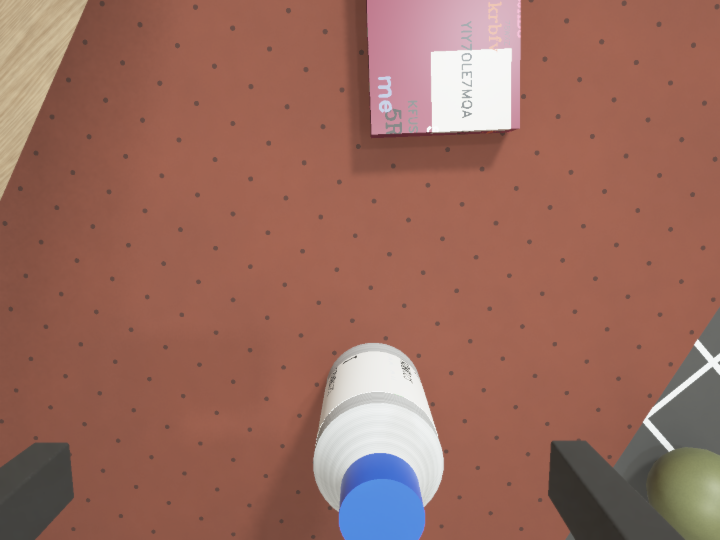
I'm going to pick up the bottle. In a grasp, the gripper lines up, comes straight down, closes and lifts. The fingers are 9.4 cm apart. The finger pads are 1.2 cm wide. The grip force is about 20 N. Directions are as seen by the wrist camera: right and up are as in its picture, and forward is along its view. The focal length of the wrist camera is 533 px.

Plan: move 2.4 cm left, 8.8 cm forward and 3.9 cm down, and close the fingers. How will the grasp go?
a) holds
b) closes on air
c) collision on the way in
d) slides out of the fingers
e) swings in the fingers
c
